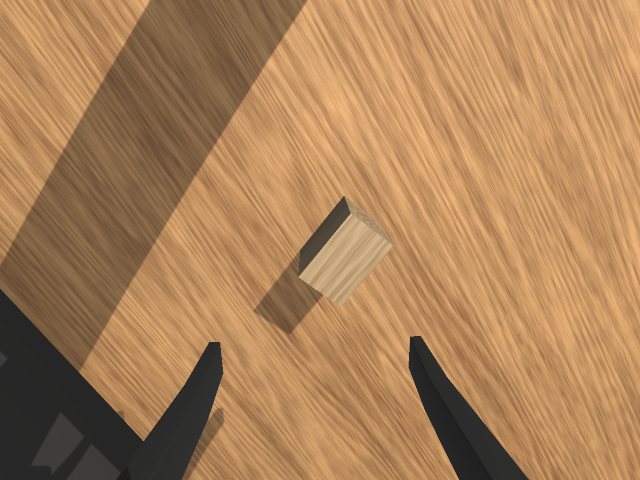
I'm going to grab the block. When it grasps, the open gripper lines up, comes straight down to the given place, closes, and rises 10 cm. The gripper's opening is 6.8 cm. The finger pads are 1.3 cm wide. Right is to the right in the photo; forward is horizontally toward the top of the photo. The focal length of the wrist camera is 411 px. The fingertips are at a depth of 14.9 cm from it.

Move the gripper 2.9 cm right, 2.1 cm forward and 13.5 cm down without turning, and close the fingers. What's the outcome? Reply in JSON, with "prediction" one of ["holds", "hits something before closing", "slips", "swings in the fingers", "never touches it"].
{"prediction": "slips"}
